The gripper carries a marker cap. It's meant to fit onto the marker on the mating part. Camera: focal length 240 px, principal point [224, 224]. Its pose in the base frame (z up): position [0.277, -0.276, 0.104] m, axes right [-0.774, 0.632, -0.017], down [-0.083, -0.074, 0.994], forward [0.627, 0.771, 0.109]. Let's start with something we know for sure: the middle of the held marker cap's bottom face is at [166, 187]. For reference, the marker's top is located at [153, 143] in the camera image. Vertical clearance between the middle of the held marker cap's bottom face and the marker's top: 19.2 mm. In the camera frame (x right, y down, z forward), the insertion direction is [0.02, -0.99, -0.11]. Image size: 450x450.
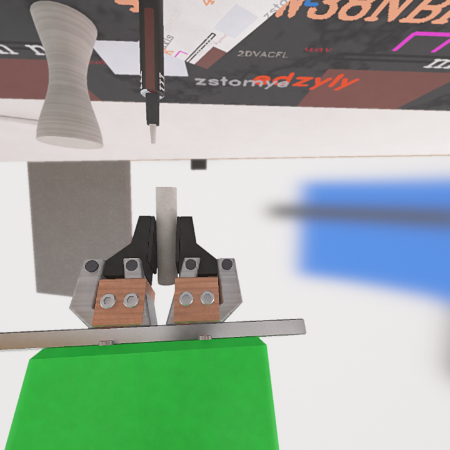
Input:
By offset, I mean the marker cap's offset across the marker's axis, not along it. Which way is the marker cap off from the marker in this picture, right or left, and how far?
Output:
Right, 6 mm

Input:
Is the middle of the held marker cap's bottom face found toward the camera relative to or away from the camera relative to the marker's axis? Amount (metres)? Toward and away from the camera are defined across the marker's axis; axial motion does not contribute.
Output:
away, 0.002 m

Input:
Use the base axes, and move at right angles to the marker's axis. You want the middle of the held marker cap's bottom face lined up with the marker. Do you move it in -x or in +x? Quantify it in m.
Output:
+x, 0.001 m

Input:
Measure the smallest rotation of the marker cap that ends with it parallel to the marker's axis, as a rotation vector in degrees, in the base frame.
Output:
[0, 0, 0]

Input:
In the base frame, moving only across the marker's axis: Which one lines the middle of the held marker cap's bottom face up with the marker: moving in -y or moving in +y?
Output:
-y

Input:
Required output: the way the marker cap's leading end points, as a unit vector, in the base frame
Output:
[0.00, -0.01, -1.00]

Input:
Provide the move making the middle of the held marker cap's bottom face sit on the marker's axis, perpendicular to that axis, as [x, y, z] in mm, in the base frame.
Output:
[1.3, -5.9, 0.0]

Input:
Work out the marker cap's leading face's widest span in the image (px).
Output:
21 px

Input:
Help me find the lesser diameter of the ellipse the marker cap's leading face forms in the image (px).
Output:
1 px

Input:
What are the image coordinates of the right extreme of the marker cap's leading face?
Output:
[176, 187]

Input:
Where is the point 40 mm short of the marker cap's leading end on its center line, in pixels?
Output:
[167, 268]

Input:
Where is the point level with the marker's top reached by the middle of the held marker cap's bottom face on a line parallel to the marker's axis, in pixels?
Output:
[165, 145]
